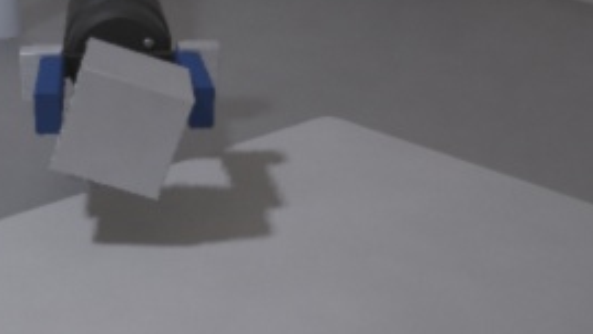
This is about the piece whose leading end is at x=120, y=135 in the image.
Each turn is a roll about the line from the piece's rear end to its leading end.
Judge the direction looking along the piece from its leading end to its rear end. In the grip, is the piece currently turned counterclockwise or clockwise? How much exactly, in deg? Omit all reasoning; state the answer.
19 deg clockwise
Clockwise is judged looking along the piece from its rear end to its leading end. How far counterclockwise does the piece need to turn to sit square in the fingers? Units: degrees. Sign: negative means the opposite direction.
-19
